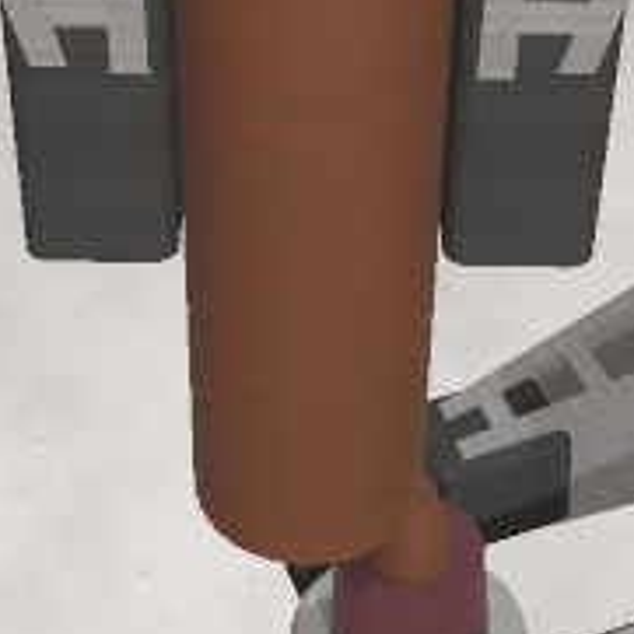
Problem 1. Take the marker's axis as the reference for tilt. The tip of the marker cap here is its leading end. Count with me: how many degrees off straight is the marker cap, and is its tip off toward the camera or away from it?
3 degrees, away from the camera.
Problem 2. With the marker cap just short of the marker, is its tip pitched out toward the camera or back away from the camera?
Back away from the camera
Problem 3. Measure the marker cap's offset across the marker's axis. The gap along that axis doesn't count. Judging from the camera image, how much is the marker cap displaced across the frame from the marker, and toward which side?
7.9 mm toward the left
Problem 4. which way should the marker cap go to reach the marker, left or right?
right
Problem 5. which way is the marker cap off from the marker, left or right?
left
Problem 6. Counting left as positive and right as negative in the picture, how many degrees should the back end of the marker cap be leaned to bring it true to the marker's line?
2°
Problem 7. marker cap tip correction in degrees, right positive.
2
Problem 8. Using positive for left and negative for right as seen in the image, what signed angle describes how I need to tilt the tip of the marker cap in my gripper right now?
-2°
